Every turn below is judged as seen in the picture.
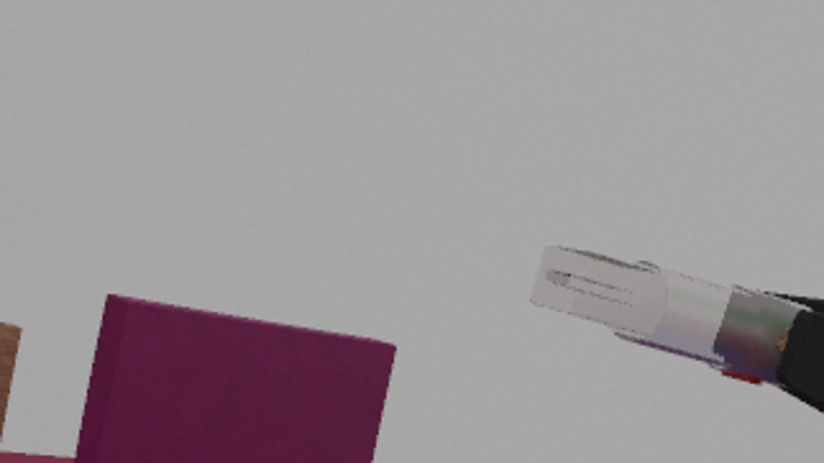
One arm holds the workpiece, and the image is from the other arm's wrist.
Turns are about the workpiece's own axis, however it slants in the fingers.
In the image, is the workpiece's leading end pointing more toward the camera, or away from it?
Toward
